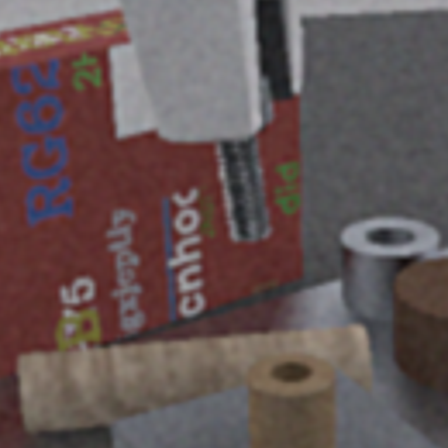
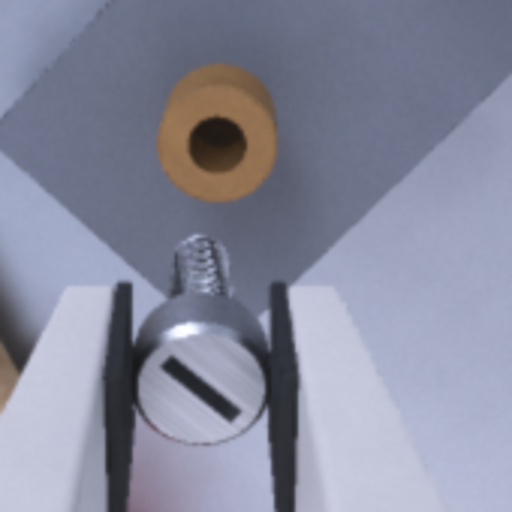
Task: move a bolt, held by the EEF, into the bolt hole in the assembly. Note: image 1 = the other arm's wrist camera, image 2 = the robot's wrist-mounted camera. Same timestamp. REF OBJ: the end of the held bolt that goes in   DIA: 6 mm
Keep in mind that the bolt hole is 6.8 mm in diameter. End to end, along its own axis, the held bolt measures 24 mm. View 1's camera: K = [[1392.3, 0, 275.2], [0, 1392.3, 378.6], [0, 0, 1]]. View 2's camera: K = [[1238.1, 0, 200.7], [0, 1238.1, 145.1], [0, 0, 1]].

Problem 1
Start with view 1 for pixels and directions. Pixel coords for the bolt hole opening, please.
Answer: (291, 372)

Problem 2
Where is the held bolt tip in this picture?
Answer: (250, 234)

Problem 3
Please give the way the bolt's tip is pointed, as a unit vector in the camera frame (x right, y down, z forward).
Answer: [0.13, 0.87, 0.47]

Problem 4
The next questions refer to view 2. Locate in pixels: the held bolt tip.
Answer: (201, 261)

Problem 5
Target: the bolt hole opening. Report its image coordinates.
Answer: (217, 145)

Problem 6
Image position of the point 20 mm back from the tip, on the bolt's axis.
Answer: (201, 366)

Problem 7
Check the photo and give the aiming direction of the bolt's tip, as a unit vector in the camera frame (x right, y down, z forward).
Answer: [0.00, -0.35, 0.94]

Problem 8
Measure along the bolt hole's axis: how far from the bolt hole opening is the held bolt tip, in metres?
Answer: 0.0218 m

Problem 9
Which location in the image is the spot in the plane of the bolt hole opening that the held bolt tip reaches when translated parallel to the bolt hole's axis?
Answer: (208, 196)

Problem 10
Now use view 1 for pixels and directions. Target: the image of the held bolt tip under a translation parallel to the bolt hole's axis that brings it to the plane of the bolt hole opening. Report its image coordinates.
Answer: (255, 364)

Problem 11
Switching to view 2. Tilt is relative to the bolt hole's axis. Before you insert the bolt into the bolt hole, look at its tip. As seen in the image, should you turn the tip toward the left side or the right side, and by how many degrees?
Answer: The right side, 2.9 degrees

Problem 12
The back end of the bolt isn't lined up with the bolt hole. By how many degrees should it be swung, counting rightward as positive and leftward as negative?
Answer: -2.9°

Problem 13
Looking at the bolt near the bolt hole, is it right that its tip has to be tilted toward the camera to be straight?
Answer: No

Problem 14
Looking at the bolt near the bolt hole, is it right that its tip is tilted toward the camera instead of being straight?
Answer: Yes

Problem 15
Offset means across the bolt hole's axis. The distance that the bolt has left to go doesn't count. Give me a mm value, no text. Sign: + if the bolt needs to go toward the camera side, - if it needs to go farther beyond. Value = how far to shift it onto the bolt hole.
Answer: 6.2
